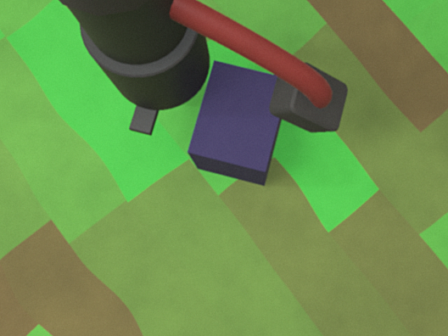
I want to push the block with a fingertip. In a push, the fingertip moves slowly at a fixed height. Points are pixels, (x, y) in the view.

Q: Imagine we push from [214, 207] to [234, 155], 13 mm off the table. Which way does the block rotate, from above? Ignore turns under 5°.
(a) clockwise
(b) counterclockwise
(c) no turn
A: c
